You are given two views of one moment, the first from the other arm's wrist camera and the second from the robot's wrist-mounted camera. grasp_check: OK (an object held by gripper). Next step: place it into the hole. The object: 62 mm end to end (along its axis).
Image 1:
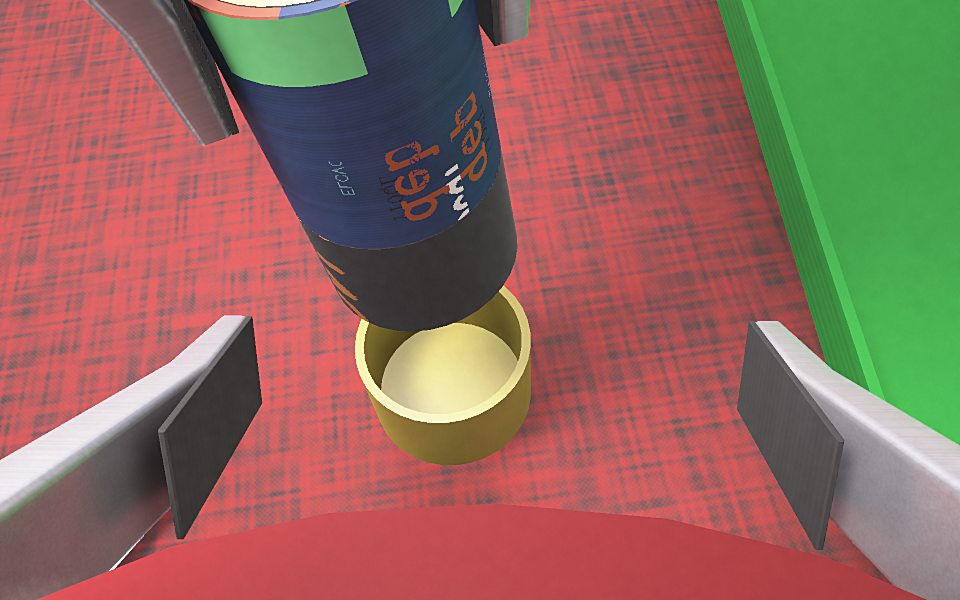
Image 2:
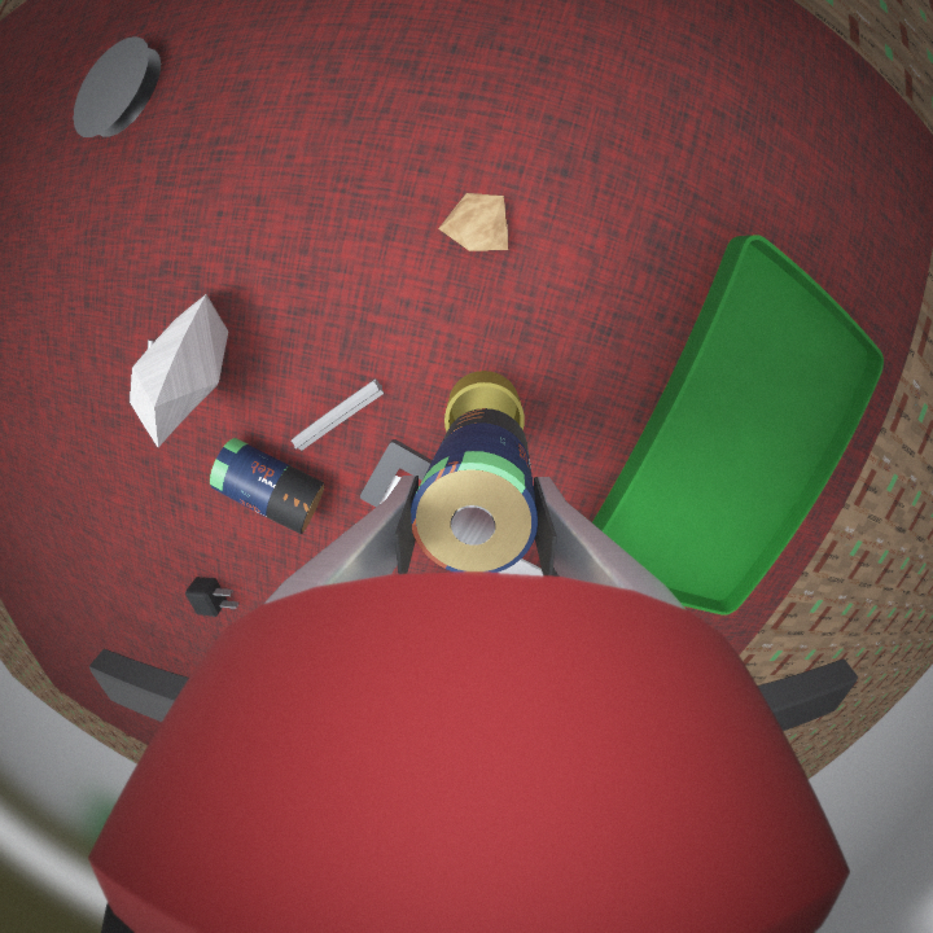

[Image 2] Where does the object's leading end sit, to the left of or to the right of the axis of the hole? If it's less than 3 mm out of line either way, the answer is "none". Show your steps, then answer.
Leading end at (485, 449), hole at (484, 421)
Gap along the axis ≈ 32.8 mm
Pushed straight in, it lands at (484, 421)
Its miss has a component of 0.1 px left
Scale that way ≈ 2.16 px/mm
Offset = 0.1 / 2.16 = 0.0 mm
Answer: none
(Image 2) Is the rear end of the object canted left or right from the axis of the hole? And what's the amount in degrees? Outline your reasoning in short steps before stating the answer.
Leading end at (485, 449)
50 mm back along its center line: (476, 505)
If it were straight, that would be at (487, 518)
The difference has a component of 10.9 px left
At about 3.56 px/mm, that's 10.9 / 3.56 = 3.1 mm
Its rear end leans asin(3.1 / 50) = 4° that way, so its leading end points right
Answer: left, 4°
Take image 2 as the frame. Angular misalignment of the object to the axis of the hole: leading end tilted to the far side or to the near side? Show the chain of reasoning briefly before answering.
Leading end at (485, 449)
50 mm back along its center line: (476, 505)
If it were straight, that would be at (487, 518)
The difference has a component of 13.4 px to the near side
At about 3.02 px/mm, that's 13.4 / 3.02 = 4.4 mm
Its rear end leans asin(4.4 / 50) = 5° that way, so its leading end points to the far side
Answer: far side
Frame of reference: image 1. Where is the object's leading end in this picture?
(424, 252)
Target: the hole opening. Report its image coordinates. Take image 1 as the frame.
(442, 340)
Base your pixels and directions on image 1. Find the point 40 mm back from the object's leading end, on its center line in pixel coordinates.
(361, 71)
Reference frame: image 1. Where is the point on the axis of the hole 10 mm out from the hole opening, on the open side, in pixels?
(437, 316)
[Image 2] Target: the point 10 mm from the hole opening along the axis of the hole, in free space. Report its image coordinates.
(484, 428)
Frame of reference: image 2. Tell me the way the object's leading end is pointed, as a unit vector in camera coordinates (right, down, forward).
[0.09, -0.35, 0.93]
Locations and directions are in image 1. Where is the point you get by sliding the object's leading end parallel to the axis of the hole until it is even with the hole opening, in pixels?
(442, 340)
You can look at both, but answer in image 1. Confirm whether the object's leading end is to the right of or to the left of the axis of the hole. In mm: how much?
0.0 mm
